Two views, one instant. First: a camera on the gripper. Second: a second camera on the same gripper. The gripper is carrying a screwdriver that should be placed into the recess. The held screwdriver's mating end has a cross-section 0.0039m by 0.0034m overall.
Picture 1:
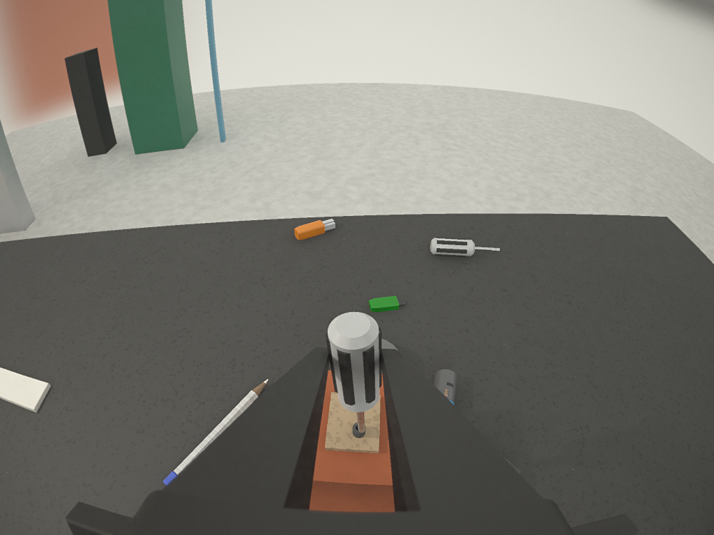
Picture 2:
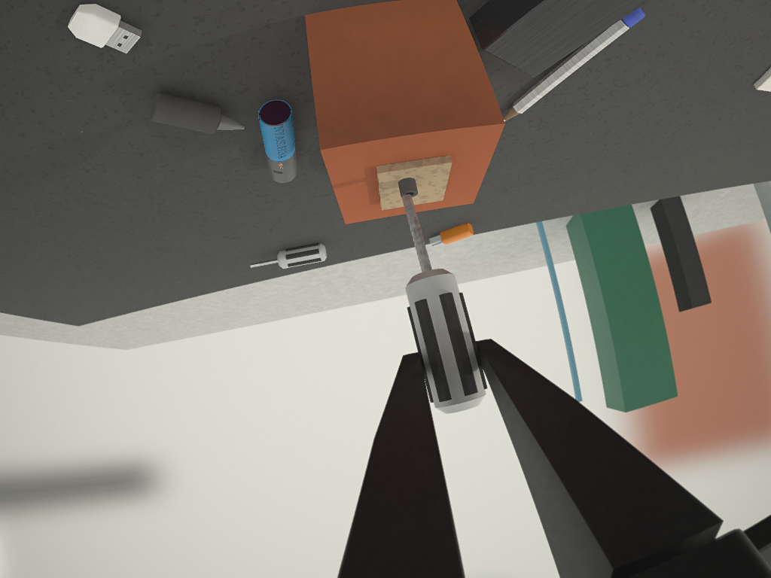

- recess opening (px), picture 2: [409, 194]
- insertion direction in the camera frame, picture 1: [-0.02, 0.78, 0.63]
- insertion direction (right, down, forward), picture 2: [-0.17, -0.96, 0.21]
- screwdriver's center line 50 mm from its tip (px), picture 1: [357, 376]
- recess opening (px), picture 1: [359, 427]
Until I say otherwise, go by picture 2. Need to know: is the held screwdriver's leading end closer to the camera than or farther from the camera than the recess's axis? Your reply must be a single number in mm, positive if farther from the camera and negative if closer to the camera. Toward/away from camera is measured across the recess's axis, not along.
-2
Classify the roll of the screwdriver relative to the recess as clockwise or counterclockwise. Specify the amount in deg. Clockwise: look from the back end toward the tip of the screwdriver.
Can't tell exactly from this view: probably between 6° clockwise and 32° counterclockwise. A closer look or another angle would help.
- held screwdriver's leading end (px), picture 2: [406, 195]
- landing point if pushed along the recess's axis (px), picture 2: [405, 192]
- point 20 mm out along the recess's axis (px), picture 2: [419, 241]
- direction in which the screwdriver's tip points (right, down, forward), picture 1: [0.05, 0.78, 0.63]
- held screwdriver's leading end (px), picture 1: [361, 429]
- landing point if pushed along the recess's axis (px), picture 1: [361, 431]
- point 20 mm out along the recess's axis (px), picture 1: [359, 409]
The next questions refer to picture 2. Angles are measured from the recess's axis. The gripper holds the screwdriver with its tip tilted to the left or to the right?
The tip is tilted to the left.
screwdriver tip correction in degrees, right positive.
4
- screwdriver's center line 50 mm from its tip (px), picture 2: [439, 319]
